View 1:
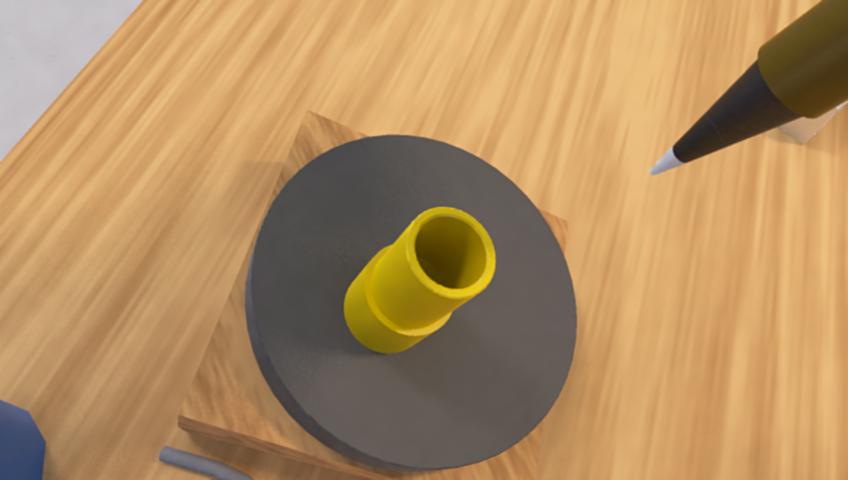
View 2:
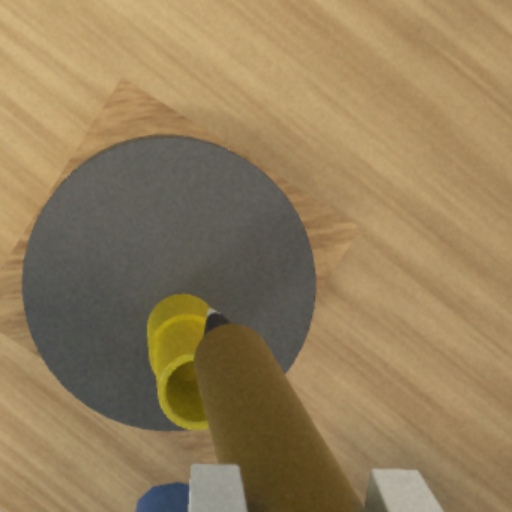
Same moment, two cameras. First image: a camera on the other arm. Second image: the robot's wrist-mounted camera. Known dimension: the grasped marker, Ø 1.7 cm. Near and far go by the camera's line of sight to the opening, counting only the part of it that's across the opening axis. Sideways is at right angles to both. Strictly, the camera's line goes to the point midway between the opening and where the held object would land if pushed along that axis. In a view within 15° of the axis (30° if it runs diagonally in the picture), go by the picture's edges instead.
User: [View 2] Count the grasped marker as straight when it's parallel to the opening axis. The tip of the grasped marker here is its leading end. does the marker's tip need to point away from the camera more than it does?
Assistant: no

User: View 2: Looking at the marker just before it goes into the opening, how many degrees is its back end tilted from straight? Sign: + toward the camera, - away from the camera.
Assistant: +2°

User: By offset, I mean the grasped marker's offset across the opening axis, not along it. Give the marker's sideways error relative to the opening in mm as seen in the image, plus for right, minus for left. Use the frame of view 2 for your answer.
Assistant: +10.7 mm

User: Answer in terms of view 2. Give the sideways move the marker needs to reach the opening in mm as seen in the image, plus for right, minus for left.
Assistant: -10.7 mm

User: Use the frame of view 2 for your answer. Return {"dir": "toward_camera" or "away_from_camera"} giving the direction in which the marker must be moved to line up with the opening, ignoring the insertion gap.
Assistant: {"dir": "away_from_camera"}

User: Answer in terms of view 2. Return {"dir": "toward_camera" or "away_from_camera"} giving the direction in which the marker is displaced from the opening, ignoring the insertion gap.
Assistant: {"dir": "toward_camera"}

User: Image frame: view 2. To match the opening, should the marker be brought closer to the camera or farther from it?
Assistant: Farther
